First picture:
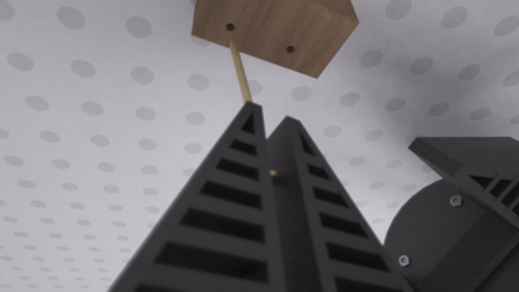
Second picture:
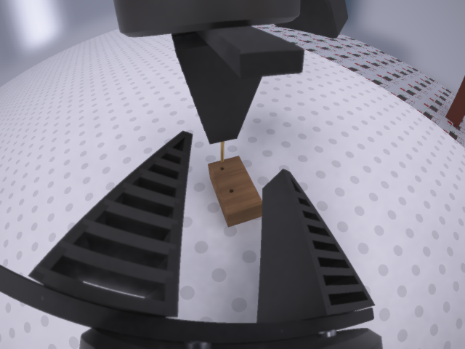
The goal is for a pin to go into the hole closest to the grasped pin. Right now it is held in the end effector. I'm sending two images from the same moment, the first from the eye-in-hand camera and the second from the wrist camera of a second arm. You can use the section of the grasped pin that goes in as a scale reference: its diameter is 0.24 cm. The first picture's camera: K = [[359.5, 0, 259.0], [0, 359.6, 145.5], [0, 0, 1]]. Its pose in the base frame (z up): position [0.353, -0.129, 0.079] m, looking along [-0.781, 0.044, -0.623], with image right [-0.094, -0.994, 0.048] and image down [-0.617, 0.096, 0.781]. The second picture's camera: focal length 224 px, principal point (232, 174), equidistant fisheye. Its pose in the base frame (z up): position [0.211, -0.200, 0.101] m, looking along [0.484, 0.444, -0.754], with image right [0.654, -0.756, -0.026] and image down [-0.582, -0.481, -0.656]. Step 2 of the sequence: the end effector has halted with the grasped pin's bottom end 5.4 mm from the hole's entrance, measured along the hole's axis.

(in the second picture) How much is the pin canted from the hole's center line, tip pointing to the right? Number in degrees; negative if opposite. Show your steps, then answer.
Tip at (222, 163)
20 mm back along its center line: (222, 145)
If it were straight, that would be at (220, 142)
The difference has a component of 1.7 px to the right
At about 1.53 px/mm, that's 1.7 / 1.53 = 1.1 mm
Its tail end leans asin(1.1 / 20) = 3° that way, so its tip points to the left
Final answer: -3
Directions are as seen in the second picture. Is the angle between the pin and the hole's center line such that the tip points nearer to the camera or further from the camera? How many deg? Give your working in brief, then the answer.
Tip at (222, 163)
20 mm back along its center line: (222, 145)
If it were straight, that would be at (220, 142)
The difference has a component of 3.3 px nearer to the camera
At about 1.0 px/mm, that's 3.3 / 1.0 = 3.3 mm
Its tail end leans asin(3.3 / 20) = 9° that way, so its tip points further from the camera
Final answer: further, 9 degrees
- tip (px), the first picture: (231, 37)
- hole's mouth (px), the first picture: (230, 28)
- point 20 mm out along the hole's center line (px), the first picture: (229, 69)
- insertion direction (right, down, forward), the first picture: [-0.05, -0.78, 0.62]
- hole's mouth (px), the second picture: (221, 168)
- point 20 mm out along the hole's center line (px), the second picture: (220, 148)
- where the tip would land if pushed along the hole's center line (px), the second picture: (222, 168)
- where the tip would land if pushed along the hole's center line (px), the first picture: (231, 27)
